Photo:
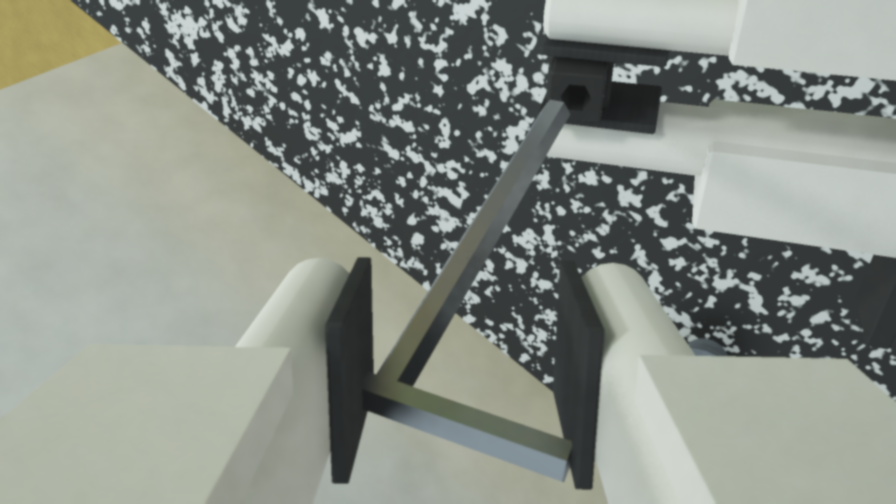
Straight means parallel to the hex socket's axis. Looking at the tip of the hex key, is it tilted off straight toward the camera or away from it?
Toward
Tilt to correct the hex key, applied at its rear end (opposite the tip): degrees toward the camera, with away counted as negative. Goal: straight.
9°
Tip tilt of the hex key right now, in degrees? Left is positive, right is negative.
-11°
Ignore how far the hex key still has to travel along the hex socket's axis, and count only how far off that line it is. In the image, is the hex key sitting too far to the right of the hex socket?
No
